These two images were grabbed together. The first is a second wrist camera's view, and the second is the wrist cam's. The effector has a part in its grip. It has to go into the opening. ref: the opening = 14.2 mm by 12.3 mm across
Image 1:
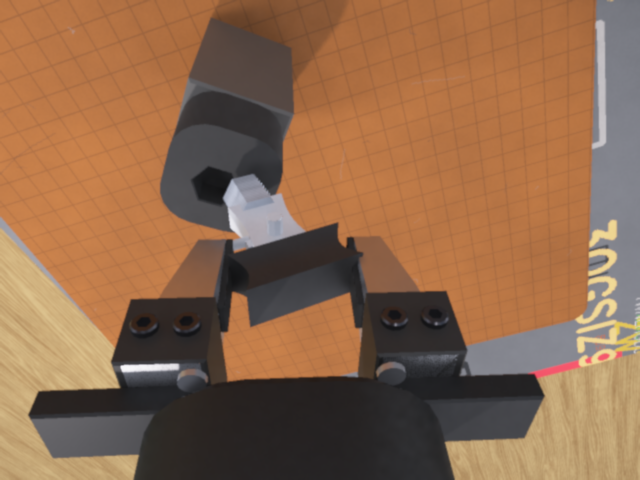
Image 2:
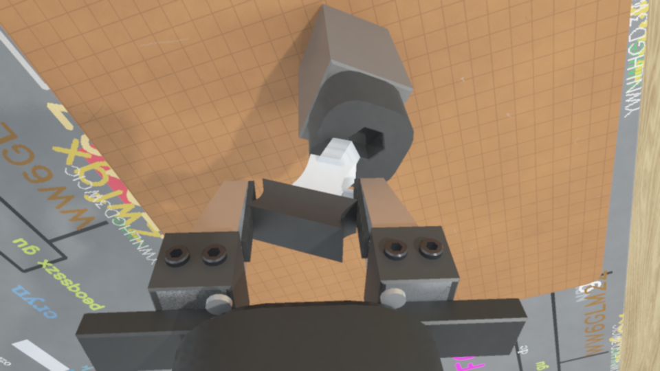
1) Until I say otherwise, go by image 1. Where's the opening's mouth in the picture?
(215, 186)
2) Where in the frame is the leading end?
(244, 192)
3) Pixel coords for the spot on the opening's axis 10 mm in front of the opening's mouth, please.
(211, 205)
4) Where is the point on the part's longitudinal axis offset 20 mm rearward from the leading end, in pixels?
(269, 230)
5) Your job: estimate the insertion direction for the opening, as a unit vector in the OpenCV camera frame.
[-0.06, -0.62, 0.78]
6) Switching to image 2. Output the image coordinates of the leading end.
(342, 153)
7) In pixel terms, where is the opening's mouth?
(366, 144)
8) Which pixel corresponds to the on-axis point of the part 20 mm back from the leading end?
(322, 184)
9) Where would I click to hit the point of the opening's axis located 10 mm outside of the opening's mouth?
(370, 160)
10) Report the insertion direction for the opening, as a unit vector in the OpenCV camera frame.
[-0.06, -0.62, 0.78]
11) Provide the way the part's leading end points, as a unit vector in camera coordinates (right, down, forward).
[0.34, -0.55, 0.76]
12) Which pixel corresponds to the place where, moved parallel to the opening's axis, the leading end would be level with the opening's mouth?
(341, 146)
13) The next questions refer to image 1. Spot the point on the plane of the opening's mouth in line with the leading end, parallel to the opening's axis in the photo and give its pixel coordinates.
(244, 184)
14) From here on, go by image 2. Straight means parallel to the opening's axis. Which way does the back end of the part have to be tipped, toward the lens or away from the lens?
Away from the lens
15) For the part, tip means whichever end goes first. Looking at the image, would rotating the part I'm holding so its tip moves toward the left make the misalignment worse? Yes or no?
No
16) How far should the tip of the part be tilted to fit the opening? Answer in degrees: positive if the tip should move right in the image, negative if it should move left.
-22°
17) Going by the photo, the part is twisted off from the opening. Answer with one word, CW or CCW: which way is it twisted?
CCW
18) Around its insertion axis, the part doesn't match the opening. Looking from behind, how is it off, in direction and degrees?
Counter-clockwise by 21°
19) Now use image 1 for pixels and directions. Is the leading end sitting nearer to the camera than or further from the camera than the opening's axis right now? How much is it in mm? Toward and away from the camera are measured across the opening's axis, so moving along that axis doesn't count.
Nearer, 2.6 mm
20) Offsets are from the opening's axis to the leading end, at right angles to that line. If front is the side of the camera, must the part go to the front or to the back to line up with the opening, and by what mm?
To the back, 2.6 mm.
